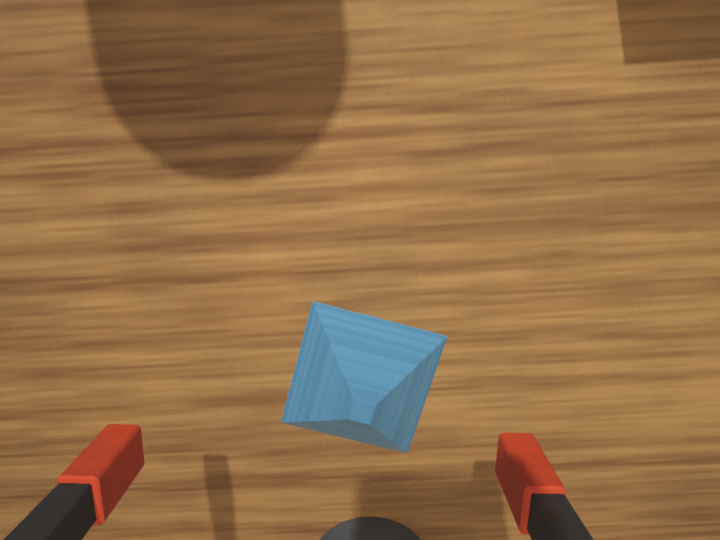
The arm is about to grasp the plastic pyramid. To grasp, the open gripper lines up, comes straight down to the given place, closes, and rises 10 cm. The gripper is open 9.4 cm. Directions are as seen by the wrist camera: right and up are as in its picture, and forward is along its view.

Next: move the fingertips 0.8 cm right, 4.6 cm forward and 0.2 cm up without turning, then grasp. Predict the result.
It slips out of the fingers as they lift.

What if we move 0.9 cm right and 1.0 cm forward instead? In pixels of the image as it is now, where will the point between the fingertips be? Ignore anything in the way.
(355, 435)

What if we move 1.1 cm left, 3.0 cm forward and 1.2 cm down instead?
(293, 449)

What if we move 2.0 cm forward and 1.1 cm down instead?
(325, 458)
